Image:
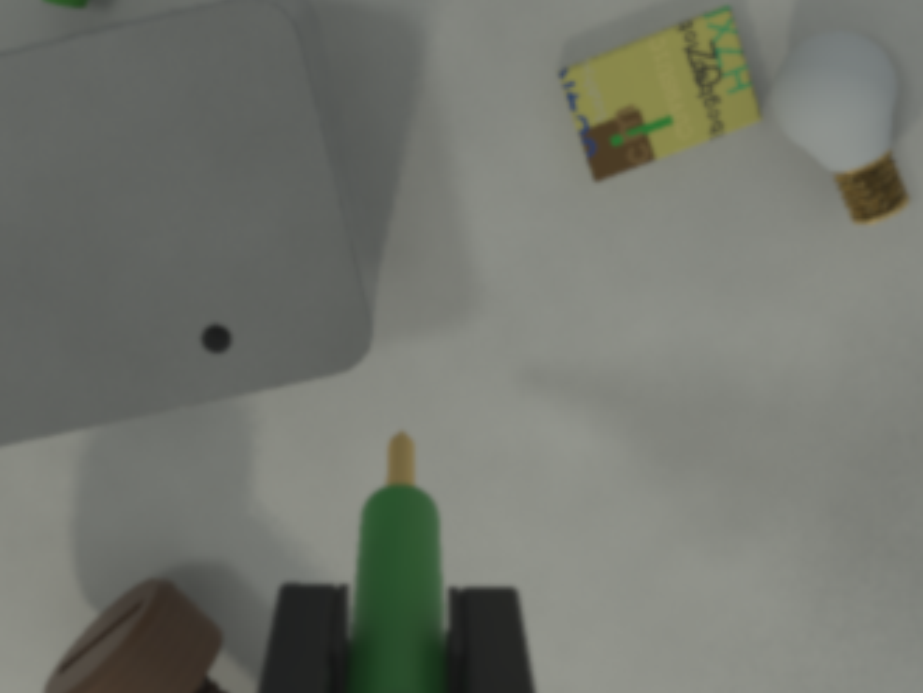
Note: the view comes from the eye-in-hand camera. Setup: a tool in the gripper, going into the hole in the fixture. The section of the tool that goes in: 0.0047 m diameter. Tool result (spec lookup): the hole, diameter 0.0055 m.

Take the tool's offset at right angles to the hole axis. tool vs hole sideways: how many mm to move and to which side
35.8 mm, left
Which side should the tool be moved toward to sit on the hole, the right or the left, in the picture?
left
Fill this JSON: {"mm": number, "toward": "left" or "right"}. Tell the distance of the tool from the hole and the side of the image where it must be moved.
{"mm": 35.8, "toward": "left"}
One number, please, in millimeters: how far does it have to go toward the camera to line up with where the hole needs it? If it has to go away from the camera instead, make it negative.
+7.5 mm
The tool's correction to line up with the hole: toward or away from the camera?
Toward
